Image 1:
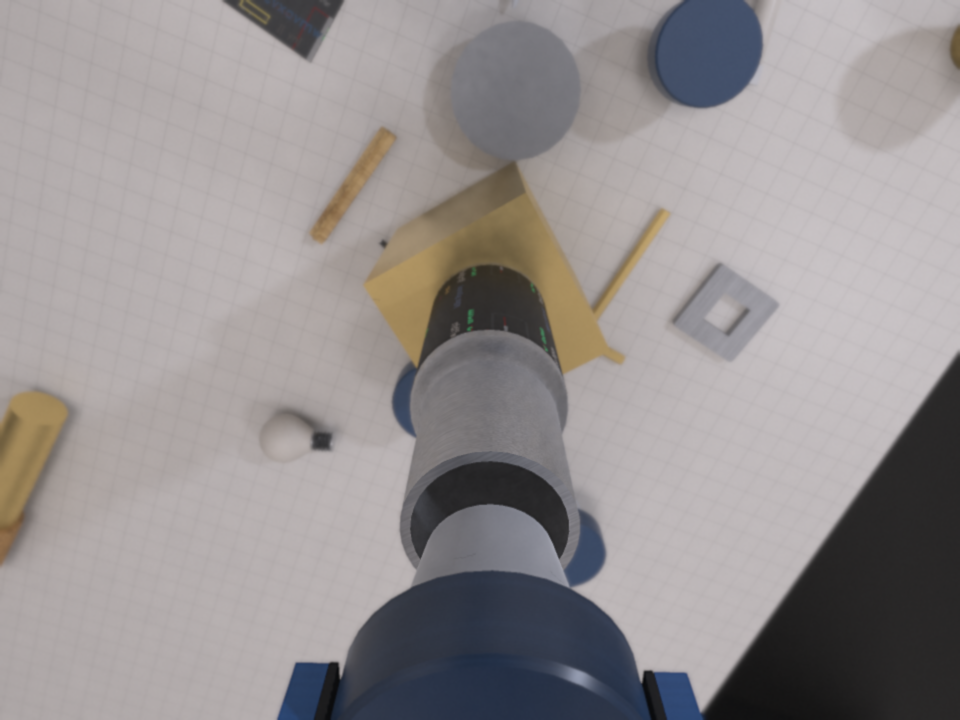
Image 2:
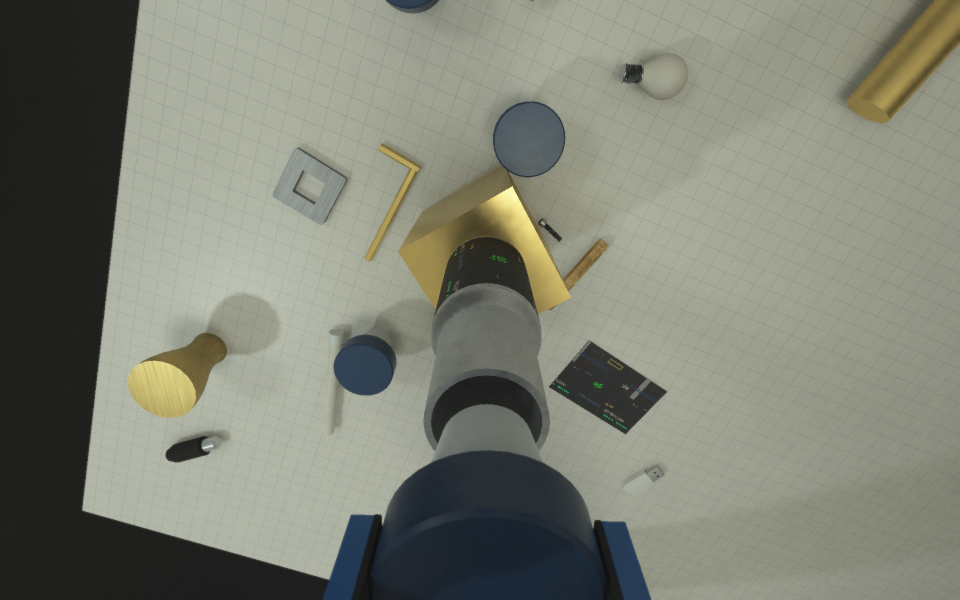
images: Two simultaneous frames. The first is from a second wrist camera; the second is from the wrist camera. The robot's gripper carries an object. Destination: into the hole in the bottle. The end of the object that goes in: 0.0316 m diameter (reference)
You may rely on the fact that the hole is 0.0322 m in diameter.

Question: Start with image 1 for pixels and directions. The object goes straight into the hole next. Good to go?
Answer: Yes. It's lined up and straight, so push it straight in.
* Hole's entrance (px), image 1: [489, 530]
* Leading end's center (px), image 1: [489, 559]
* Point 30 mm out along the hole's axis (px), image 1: [490, 642]
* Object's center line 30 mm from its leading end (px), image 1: [490, 688]
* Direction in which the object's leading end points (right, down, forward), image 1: [0.01, -0.38, 0.93]
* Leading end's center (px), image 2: [486, 442]
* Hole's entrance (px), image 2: [486, 423]
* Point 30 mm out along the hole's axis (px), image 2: [486, 502]
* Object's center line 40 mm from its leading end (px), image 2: [487, 574]
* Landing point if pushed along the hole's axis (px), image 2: [486, 423]
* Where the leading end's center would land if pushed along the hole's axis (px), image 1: [489, 531]
